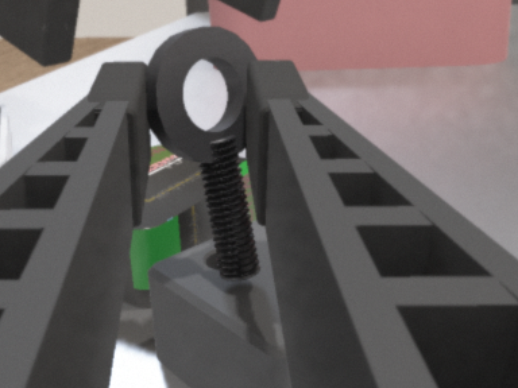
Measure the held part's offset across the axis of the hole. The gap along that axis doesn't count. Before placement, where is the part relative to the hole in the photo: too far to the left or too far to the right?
It's too far to the right.
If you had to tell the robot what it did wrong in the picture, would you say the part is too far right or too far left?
I'd say it's too far right.
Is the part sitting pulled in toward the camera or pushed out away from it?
Pulled in toward the camera, 11 mm.
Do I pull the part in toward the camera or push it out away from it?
Push it out away from the camera, 11 mm.
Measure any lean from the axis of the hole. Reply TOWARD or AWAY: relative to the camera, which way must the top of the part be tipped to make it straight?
TOWARD
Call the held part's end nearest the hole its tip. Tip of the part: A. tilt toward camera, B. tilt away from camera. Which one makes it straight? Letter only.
B
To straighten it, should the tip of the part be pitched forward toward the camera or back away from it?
The tip should be pitched back away from the camera.
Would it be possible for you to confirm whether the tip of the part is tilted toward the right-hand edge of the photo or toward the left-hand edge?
It is tilted toward the right-hand edge.
